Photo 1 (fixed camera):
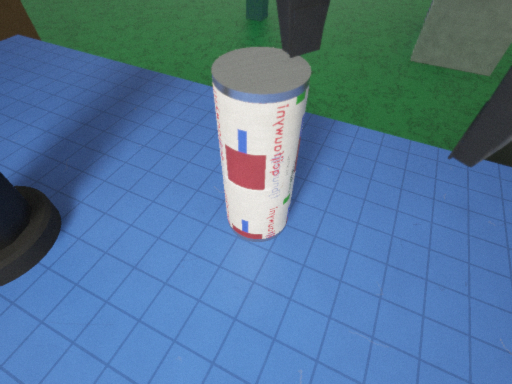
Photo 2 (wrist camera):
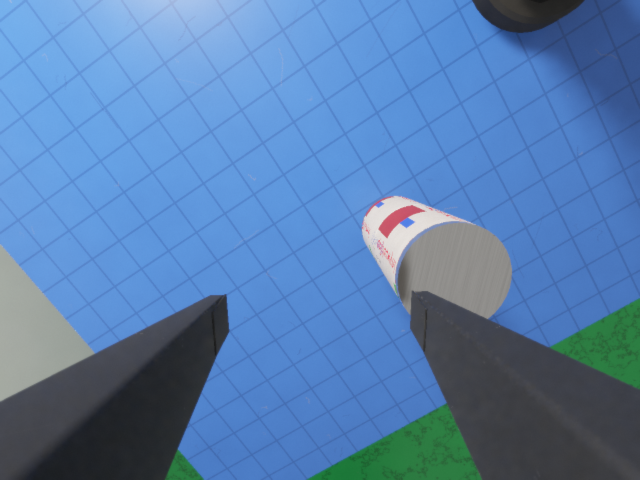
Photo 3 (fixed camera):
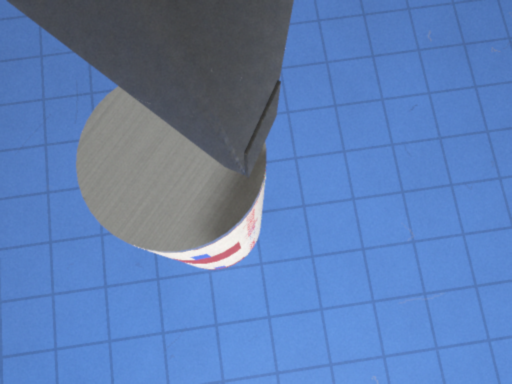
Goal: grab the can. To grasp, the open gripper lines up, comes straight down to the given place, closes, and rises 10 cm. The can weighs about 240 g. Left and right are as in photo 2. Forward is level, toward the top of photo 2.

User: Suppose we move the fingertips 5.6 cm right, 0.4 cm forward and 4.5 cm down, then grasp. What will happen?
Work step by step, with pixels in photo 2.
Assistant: Open fingertips: (349, 270) and (490, 268)
Their height above the table: 10.3 cm
Way in: clear.
The fingers overlap it by 3.1 cm from their tips.
Width at the pads: 5.3 cm
Once gripped, the pads press on it head-on.
Weight: about 240 g
Center of mass: (414, 245), 0.5 cm horizontally from the middle of where it's gripped
The pads can hold that.
Answer: It's held firmly, and lifts cleanly.

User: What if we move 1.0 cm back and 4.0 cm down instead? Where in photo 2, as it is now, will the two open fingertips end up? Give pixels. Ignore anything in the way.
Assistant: (247, 298) and (390, 296)

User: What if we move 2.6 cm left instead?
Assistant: (167, 313) and (350, 309)

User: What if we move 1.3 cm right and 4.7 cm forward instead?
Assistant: (255, 202) and (450, 199)

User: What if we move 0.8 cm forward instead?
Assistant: (227, 294) and (411, 291)

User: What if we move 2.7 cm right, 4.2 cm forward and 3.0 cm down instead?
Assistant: (293, 207) and (454, 204)

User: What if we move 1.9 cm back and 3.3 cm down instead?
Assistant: (245, 321) and (392, 318)

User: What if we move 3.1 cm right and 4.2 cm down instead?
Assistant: (304, 280) and (447, 278)

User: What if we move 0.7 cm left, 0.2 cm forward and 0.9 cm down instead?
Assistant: (216, 299) and (390, 296)
